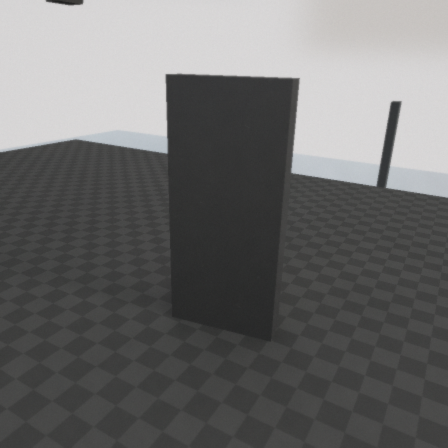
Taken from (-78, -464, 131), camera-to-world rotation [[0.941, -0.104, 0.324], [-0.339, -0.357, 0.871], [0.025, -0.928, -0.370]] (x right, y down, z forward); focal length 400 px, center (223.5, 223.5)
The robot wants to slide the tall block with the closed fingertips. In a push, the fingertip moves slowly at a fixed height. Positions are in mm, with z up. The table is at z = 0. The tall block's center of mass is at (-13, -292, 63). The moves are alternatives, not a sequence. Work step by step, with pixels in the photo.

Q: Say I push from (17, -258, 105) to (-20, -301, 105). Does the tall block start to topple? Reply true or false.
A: Center of mass: (227, 213)
Path: (258, 115) to (221, 128)
The push is 105 mm up, and the edge of the base is 7 mm past the center of mass.
Tipping takes table friction over about 0.1, and most tables have more.
Answer: true

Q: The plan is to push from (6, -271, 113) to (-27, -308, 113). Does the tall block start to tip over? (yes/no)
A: Center of mass: (227, 213)
Path: (249, 102) to (212, 111)
The push is 113 mm up, and the edge of the base is 7 mm past the center of mass.
Tipping takes table friction over about 0.1, and most tables have more.
Answer: yes
